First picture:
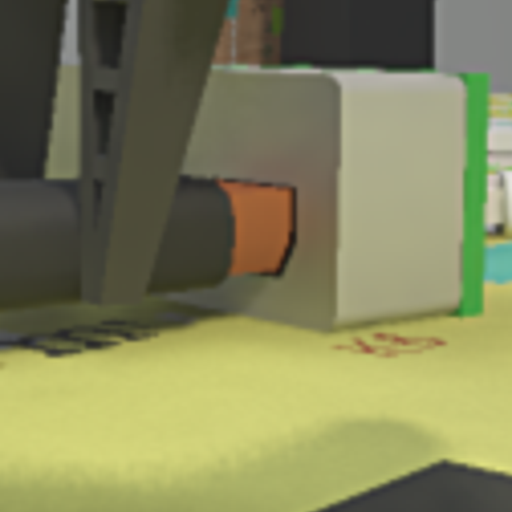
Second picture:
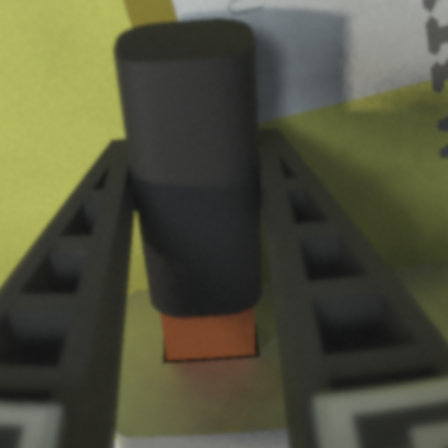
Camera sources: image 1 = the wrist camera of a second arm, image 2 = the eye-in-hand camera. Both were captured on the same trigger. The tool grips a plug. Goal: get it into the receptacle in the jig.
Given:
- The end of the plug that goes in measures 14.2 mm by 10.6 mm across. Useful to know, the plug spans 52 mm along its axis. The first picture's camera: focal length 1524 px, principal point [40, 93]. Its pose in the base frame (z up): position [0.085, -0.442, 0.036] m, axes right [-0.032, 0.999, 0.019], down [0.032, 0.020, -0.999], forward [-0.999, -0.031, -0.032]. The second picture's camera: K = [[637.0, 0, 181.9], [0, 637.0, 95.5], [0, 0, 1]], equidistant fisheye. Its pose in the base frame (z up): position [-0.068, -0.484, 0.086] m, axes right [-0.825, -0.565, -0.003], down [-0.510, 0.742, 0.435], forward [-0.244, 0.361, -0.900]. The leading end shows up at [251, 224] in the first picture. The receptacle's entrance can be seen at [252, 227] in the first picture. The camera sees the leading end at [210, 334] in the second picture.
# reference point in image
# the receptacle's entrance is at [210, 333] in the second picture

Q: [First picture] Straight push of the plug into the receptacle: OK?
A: Yes. It's lined up and straight, so guide it straight in.

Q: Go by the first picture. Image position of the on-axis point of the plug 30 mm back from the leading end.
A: [74, 239]

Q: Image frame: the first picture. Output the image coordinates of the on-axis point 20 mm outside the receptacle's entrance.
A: [138, 237]

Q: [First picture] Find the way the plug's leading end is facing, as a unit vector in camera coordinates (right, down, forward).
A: [0.79, 0.00, 0.61]

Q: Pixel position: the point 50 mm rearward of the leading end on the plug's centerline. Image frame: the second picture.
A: [185, 56]

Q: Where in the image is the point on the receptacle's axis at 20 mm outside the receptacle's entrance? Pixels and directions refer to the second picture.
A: [201, 243]

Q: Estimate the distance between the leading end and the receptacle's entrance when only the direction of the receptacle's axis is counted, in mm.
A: 0.2 mm

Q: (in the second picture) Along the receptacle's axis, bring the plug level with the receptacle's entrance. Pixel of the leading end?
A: [210, 335]

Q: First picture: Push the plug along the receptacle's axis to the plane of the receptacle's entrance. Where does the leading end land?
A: [252, 224]
